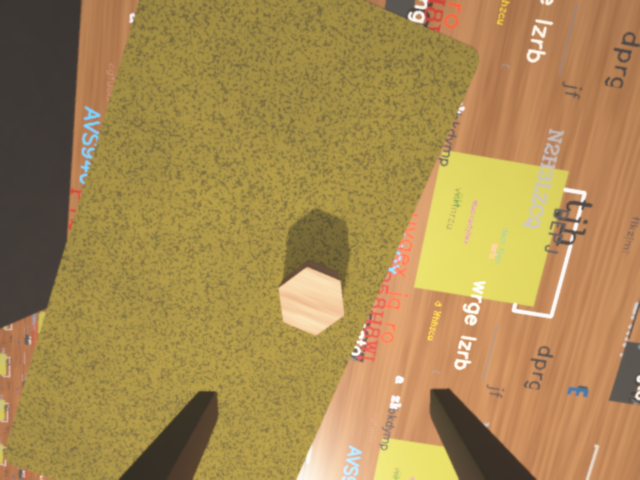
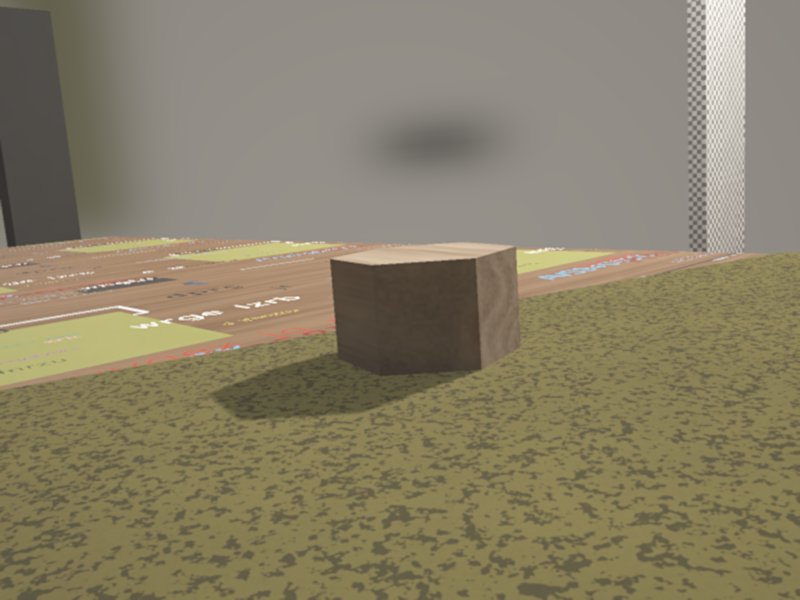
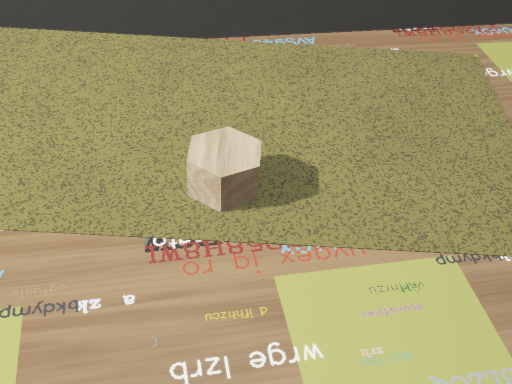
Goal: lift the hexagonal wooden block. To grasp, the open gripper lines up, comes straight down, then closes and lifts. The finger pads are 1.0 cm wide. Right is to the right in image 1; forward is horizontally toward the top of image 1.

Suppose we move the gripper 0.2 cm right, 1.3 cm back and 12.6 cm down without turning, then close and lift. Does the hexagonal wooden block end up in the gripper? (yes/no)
no

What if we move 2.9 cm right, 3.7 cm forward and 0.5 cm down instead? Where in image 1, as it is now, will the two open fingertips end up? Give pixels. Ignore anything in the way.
(309, 285) and (522, 282)

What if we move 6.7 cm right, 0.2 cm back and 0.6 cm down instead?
(425, 398) and (626, 395)

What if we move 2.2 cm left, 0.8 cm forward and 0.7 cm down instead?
(154, 368) and (356, 366)

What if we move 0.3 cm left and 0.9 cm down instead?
(216, 387) and (413, 385)
